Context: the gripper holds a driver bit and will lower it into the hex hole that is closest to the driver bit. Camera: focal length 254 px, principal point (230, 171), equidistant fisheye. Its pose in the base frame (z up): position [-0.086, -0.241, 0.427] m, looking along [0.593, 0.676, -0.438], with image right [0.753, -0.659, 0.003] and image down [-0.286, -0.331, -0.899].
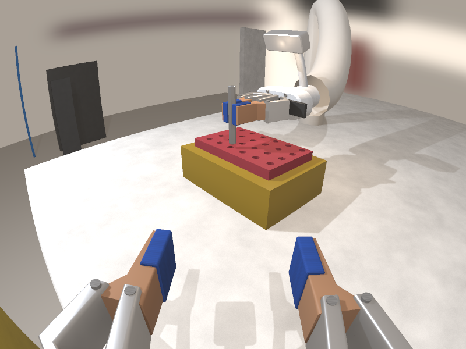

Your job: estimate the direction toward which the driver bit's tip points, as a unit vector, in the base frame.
[0.04, 0.02, -1.00]
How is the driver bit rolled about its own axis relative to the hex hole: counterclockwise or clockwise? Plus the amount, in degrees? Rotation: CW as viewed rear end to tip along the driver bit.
Unclear from this view: somewhere between 18° clockwise and 46° counterclockwise. A closer look or another angle would help.
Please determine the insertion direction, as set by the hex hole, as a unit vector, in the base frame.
[0.00, 0.00, -1.00]
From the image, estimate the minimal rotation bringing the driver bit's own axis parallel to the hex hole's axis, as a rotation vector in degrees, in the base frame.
[-1, 2, 0]
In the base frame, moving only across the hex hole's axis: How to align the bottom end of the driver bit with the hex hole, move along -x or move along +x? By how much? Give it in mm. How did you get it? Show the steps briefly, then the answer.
Move right ≈ -2.8 mm, along [0.75, -0.66, 0.00]
Move to the far side ≈ 2.8 mm, along [0.66, 0.75, 0.00]
x: -2.8 × 0.75 + 2.8 × 0.66 = -0.3 mm
So: 0.3 mm -x
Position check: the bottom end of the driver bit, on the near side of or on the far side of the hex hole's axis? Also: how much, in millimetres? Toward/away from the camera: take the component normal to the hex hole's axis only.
Hard to tell from this view: somewhere between 13.0 mm to the near side and 3.0 mm to the far side. I'd look again from closer, or from another side.
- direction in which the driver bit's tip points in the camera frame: [0.02, 0.88, 0.47]
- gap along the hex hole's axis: 6.2 mm
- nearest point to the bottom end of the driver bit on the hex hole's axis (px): (230, 142)
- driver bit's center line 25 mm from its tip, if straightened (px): (232, 125)
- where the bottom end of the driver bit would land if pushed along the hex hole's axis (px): (232, 147)
